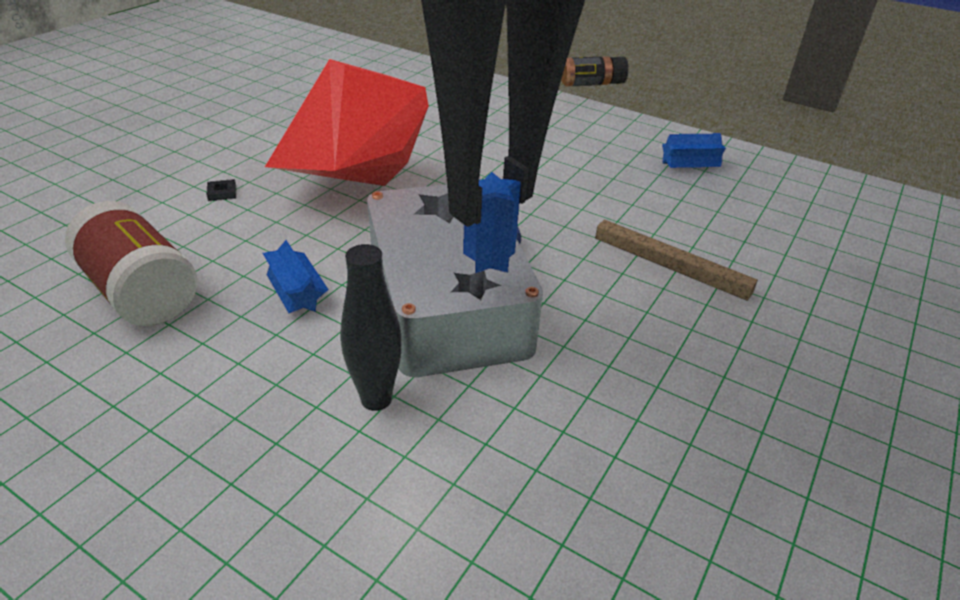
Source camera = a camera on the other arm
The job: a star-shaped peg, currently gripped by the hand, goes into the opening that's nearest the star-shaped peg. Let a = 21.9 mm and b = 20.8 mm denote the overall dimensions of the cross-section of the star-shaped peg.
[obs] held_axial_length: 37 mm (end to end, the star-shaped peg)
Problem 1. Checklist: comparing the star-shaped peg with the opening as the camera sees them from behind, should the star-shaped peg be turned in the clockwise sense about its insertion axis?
Yes
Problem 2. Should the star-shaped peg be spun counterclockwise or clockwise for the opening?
Clockwise
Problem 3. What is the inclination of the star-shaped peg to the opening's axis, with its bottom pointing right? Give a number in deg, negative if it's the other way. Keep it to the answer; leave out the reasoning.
0
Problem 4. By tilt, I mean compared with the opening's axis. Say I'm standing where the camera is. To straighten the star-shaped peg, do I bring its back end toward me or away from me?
Away
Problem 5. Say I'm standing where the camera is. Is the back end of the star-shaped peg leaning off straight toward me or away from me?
Toward
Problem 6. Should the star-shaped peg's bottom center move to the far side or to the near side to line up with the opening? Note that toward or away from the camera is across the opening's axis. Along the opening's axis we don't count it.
far side
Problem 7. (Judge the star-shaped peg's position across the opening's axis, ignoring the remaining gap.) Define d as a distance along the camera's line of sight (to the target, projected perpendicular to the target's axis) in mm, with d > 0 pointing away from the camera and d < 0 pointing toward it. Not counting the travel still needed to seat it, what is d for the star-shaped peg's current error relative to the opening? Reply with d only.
-5
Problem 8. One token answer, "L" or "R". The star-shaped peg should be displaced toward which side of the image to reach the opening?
L
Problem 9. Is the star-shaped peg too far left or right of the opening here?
right
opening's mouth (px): (474, 283)
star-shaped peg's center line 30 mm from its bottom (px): (493, 199)
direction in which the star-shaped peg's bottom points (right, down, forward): [-0.04, 0.74, 0.67]
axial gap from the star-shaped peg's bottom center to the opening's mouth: 16 mm
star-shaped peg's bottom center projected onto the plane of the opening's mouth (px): (488, 290)
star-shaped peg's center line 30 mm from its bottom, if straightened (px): (493, 198)
